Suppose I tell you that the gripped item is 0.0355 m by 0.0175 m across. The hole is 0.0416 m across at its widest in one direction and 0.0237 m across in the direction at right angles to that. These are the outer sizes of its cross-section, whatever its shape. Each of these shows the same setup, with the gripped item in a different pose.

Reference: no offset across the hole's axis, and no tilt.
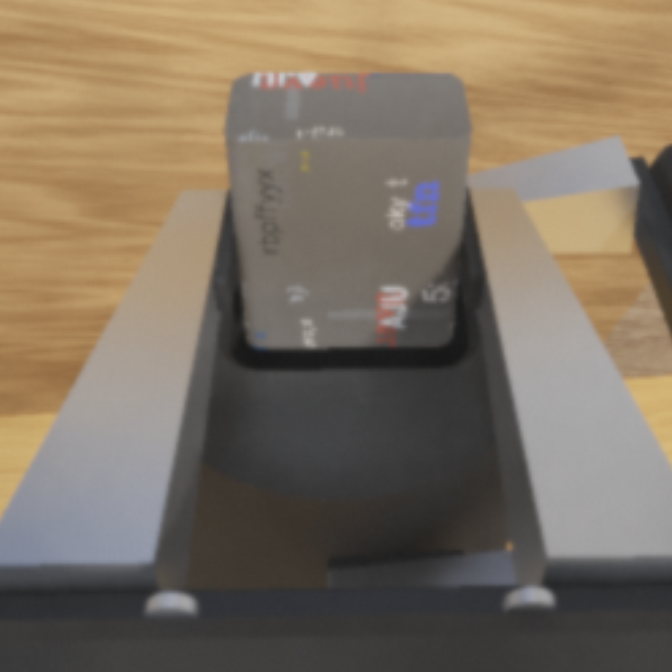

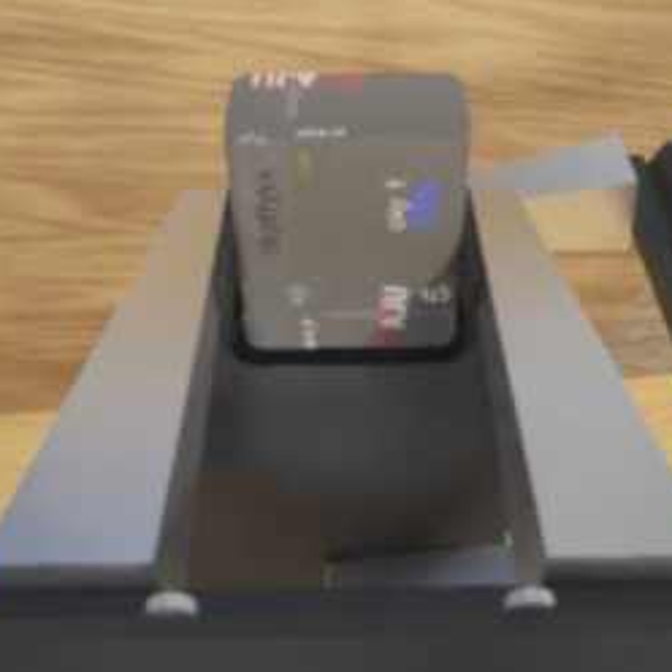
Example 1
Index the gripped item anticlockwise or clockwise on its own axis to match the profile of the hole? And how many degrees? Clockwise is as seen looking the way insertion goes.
0°

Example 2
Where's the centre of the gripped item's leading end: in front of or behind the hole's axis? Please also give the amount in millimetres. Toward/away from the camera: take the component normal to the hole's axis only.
In front, 1 mm

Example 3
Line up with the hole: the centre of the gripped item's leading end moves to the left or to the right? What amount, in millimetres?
0 mm
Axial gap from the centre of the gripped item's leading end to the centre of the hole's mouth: 0 mm

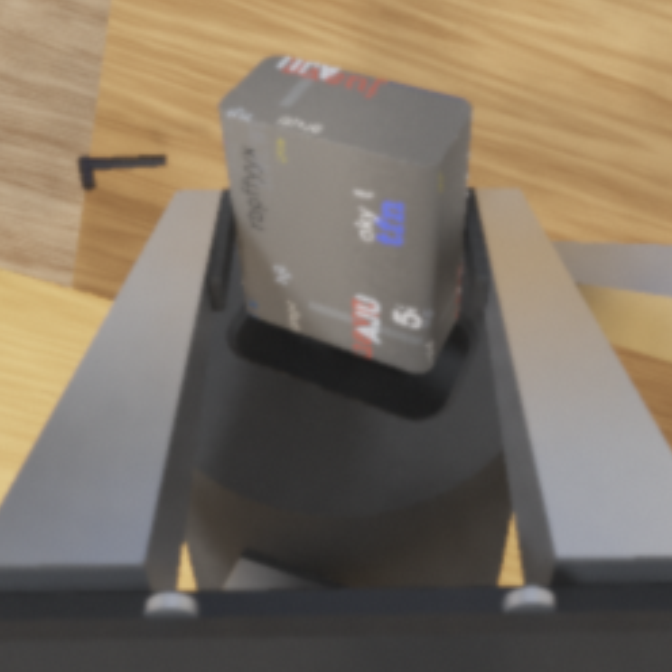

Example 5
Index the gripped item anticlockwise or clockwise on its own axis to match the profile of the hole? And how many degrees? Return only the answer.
Anticlockwise, 1°

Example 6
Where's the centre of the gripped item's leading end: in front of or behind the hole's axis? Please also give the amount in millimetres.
In front, 2 mm

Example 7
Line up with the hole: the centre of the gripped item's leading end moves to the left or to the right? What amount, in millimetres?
0 mm
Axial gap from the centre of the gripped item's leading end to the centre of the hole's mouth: 9 mm

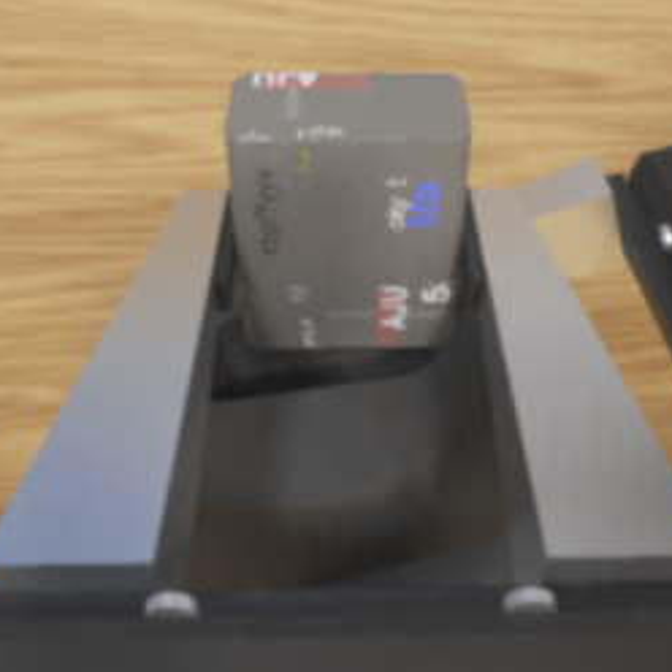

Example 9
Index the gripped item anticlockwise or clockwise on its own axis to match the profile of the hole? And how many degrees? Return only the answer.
0°

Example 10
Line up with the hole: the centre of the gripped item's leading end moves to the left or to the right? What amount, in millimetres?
Left, 7 mm
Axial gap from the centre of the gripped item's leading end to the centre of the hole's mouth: 5 mm
